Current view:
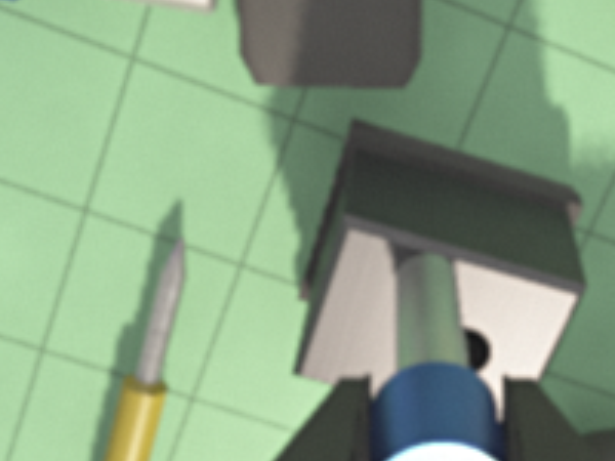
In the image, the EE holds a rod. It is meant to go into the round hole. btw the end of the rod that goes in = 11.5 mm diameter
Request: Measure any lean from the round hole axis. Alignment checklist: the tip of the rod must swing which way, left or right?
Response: right
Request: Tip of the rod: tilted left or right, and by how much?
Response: Left by 2.6°
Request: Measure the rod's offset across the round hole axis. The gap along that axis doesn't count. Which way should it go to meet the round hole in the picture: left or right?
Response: Right
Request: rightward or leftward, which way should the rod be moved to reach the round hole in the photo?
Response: rightward
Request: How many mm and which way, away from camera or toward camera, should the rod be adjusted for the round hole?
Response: 16.9 mm away from the camera.
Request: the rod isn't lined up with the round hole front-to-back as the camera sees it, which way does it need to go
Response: back, away from the camera
